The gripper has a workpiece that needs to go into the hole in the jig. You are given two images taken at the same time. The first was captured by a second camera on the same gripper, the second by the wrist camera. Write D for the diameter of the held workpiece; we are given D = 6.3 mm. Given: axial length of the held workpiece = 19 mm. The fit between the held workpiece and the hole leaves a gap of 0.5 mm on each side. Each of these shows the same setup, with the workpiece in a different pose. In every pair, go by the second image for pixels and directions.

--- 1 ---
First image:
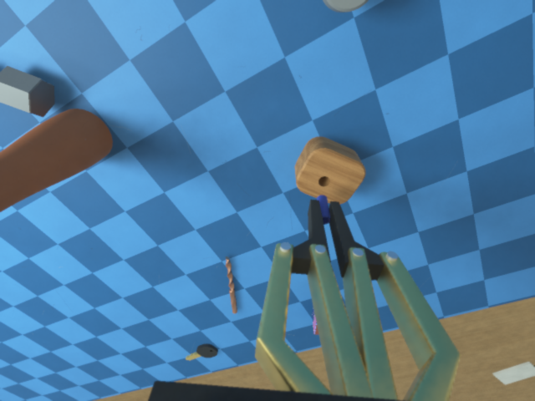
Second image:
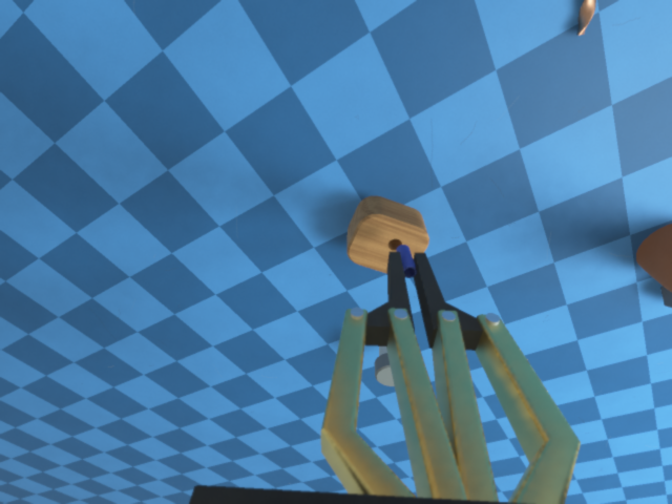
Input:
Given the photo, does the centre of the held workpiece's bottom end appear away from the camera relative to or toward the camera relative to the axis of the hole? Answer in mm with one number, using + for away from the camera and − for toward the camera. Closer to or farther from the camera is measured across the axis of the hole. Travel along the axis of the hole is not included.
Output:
-5
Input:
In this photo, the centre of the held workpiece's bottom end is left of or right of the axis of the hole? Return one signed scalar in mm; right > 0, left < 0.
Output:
3
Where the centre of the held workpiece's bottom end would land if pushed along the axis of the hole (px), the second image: (400, 236)

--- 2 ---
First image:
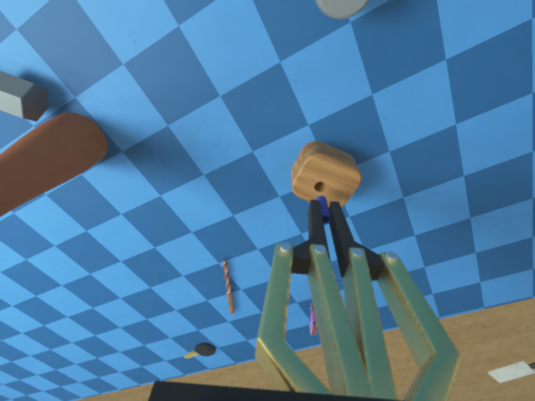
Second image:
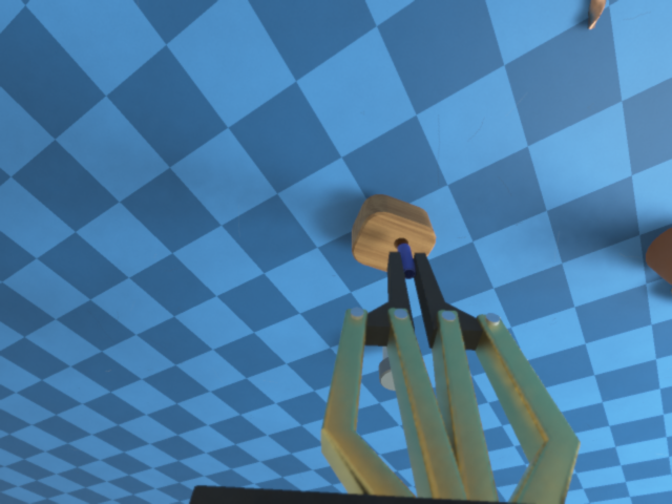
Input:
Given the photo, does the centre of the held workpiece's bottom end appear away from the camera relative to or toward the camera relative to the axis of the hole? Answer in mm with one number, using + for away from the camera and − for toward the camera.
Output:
-3
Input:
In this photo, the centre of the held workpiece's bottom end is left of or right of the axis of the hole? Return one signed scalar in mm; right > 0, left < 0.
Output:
1
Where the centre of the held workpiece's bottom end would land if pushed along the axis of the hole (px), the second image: (401, 238)
